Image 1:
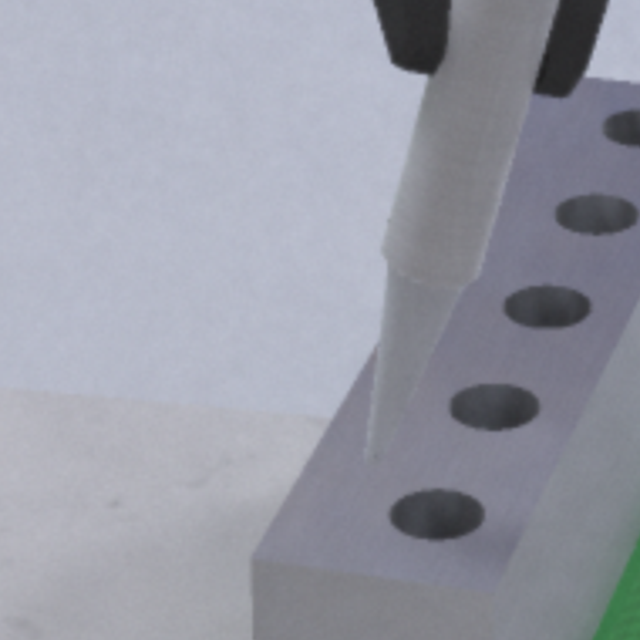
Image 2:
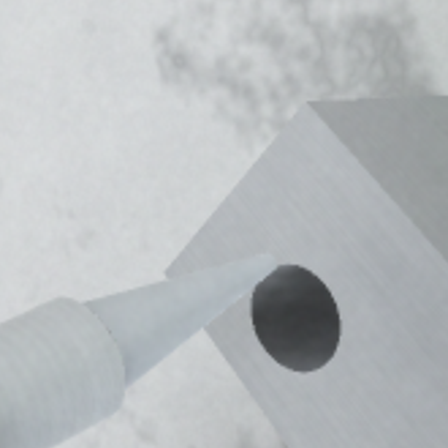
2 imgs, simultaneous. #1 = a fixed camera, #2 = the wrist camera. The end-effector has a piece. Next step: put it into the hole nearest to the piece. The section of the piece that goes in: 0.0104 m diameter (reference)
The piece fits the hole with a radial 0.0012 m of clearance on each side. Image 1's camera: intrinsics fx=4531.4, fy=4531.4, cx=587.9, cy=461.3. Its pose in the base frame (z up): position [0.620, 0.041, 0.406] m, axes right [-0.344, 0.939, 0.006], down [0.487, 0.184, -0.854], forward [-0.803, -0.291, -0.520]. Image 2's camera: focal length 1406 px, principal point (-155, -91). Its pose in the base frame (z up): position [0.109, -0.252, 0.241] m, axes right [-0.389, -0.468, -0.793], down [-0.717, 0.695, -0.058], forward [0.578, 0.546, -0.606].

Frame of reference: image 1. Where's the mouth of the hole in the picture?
(437, 514)
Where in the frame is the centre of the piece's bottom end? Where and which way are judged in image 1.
(372, 462)
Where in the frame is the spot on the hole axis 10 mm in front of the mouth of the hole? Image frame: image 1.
(436, 449)
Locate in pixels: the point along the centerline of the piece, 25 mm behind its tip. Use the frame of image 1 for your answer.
(419, 296)
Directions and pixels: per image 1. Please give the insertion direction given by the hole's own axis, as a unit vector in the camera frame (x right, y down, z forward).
[-0.01, 0.85, 0.52]
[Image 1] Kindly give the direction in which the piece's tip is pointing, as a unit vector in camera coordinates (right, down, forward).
[-0.26, 0.85, 0.46]
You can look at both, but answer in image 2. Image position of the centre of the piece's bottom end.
(269, 261)
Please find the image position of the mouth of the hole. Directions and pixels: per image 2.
(294, 317)
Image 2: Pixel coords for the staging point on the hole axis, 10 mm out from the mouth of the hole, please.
(243, 327)
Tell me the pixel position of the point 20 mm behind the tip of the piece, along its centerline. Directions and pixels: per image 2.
(149, 322)
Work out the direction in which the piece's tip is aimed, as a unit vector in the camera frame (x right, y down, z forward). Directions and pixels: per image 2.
[0.82, -0.20, 0.54]
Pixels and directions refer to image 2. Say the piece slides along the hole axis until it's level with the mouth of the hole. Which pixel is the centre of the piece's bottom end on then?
(314, 255)
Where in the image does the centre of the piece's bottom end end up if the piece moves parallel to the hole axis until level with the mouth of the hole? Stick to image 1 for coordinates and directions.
(373, 519)
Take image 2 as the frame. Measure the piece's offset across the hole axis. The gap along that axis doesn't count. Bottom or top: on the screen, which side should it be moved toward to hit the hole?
bottom
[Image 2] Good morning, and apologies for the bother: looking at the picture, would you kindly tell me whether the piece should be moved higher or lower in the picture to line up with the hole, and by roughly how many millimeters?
Lower, by 6.7 mm
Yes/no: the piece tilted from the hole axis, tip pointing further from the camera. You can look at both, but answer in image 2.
No
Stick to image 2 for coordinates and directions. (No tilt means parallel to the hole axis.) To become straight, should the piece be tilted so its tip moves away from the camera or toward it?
It should be tilted so its tip moves away from the camera.
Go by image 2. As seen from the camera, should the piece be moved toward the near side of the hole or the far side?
far
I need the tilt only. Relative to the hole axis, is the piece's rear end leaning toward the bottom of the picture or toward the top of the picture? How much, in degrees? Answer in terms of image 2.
Down, 12°
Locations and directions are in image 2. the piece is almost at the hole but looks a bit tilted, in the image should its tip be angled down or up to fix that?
its tip should be angled down.
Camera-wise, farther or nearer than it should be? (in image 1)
Nearer
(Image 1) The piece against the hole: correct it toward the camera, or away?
away
